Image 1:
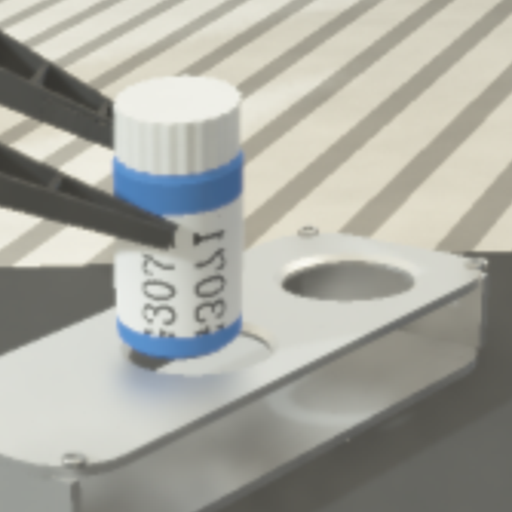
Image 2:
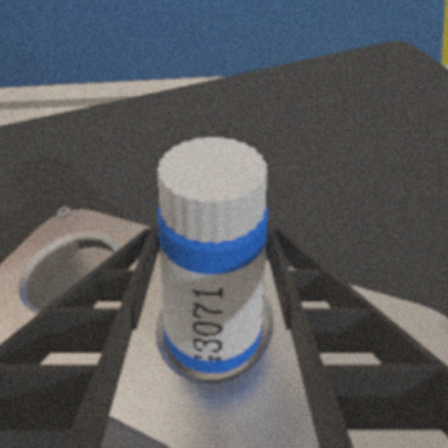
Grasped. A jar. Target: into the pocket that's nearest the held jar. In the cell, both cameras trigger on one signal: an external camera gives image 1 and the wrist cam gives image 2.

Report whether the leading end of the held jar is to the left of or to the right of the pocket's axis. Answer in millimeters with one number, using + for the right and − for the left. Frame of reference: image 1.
-4.6
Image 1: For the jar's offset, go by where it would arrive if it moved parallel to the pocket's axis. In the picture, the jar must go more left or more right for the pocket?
More right
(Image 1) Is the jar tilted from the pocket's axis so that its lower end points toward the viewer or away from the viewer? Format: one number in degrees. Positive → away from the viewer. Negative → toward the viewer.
8.1
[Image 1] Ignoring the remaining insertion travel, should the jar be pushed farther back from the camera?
No.
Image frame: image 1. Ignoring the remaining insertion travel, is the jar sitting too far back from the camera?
Yes.
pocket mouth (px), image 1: [199, 345]
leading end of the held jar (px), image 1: [179, 333]
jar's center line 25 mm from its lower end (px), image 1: [178, 239]
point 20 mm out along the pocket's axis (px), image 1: [197, 265]
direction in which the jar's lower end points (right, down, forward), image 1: [0.11, 0.83, 0.55]
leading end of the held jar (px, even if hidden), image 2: [212, 330]
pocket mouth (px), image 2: [214, 322]
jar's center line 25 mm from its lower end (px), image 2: [212, 267]
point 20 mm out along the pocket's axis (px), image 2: [205, 276]
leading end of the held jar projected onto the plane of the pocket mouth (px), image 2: [214, 336]
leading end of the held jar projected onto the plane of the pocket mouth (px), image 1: [179, 344]
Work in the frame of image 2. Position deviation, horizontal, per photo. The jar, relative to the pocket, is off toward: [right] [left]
Left
